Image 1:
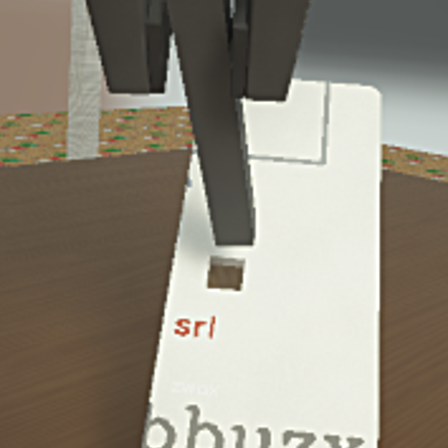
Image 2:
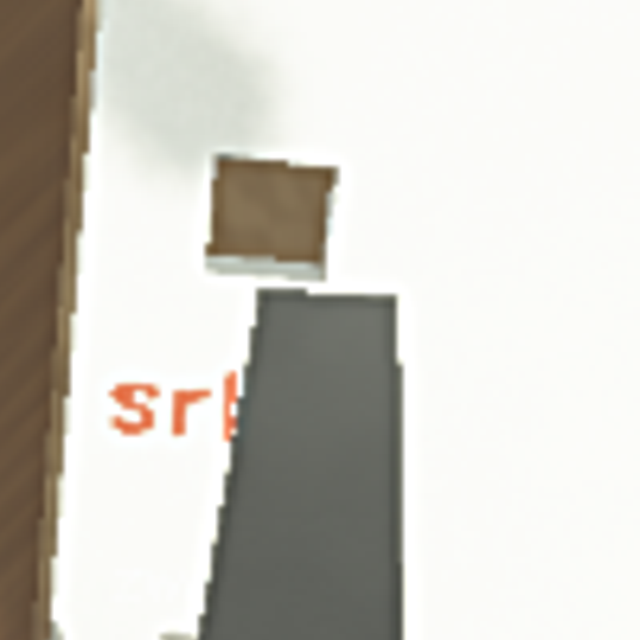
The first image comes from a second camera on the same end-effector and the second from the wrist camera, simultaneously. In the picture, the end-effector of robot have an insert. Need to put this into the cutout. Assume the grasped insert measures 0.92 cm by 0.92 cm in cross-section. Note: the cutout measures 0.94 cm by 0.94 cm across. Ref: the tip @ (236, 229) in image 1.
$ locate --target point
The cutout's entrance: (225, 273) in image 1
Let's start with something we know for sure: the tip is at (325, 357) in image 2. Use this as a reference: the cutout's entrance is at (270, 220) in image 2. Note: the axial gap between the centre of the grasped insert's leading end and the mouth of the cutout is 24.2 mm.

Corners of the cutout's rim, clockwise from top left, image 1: (210, 255), (245, 259), (241, 290), (205, 287)
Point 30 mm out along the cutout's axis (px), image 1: (224, 212)
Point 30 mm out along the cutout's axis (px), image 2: (288, 372)
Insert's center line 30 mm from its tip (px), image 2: (309, 562)
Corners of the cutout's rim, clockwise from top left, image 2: (215, 155), (340, 166), (325, 284), (203, 273)
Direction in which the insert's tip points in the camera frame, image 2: [0.09, -0.37, 0.93]
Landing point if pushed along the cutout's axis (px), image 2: (306, 237)
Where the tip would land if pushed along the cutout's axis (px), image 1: (235, 277)

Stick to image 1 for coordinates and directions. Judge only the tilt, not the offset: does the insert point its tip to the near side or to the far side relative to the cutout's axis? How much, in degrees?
Near side, 1.3°

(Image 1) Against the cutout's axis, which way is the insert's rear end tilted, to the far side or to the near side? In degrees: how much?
Far side, 1.3°

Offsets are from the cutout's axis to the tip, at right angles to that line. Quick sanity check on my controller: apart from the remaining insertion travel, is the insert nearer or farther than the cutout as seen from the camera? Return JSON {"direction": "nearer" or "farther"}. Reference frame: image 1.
{"direction": "nearer"}

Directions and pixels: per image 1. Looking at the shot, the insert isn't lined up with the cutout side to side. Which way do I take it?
Left

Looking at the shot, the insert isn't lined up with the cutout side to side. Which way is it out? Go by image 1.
Right

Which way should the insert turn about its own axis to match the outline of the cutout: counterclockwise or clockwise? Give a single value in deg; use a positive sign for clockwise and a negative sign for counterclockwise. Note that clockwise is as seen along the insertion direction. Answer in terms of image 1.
+4.0

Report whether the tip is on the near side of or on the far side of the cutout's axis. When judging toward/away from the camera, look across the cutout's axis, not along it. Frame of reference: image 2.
Far side

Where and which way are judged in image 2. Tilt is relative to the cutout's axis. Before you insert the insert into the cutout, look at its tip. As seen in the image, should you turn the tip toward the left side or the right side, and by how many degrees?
The left side, 4.8 degrees

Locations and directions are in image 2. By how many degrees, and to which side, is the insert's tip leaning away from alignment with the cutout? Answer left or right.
4.8 degrees, right
